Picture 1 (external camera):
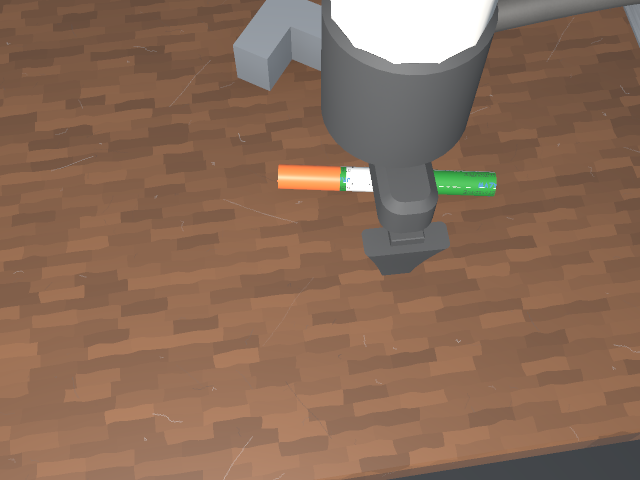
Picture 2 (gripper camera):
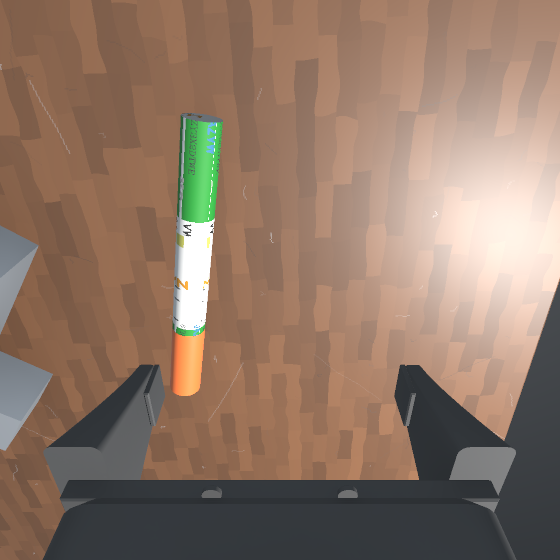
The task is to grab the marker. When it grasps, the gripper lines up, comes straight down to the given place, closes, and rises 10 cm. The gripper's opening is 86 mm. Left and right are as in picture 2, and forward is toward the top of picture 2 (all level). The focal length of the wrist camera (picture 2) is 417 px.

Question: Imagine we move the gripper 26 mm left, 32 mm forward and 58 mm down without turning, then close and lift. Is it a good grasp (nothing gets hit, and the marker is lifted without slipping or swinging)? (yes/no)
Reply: yes

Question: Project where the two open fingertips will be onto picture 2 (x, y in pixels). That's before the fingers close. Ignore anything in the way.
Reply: (127, 236) and (318, 236)

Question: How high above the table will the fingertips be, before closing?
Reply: 6 mm

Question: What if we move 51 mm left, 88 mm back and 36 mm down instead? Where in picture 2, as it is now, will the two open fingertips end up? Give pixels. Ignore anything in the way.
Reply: (108, 453) and (264, 453)

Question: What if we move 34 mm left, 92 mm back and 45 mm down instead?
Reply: (144, 444) and (294, 444)

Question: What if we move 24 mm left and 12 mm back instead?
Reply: (104, 402) and (330, 402)

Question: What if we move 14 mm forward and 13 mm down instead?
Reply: (165, 329) and (393, 329)
